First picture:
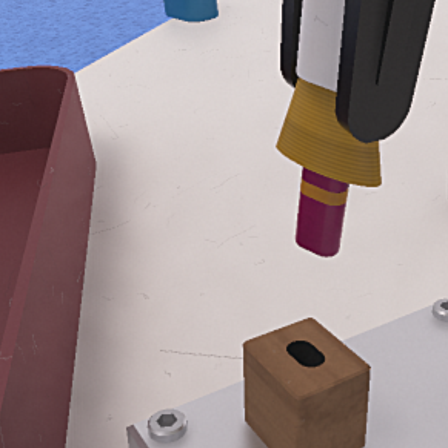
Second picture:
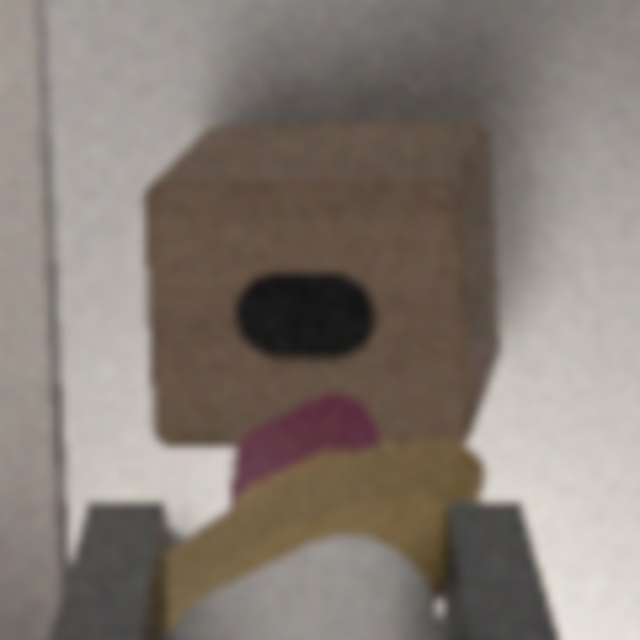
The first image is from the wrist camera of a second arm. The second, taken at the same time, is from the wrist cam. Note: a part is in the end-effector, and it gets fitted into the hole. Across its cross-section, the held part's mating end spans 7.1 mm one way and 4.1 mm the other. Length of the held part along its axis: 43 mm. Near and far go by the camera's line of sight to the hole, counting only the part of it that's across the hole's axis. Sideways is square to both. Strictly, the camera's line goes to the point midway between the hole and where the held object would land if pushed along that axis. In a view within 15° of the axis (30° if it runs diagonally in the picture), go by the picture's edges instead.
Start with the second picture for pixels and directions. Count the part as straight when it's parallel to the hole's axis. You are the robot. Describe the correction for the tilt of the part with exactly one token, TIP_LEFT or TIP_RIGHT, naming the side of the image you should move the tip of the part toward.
TIP_RIGHT
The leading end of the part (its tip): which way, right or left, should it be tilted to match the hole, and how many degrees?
Right, 8°
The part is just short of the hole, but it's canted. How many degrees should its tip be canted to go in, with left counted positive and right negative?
-8°
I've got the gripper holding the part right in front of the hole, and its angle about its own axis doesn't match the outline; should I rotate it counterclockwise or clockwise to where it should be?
Rotate it 23° clockwise.
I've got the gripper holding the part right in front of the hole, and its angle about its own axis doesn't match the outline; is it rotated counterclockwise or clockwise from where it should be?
It's rotated 23° counterclockwise from where it should be.
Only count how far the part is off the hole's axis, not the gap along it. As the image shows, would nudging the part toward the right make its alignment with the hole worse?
Yes
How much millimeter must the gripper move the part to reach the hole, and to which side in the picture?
3.3 mm to the left
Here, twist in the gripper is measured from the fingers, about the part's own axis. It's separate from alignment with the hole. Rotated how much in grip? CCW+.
+26°
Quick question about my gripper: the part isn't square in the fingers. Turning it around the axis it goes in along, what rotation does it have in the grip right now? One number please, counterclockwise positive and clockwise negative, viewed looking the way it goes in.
26°
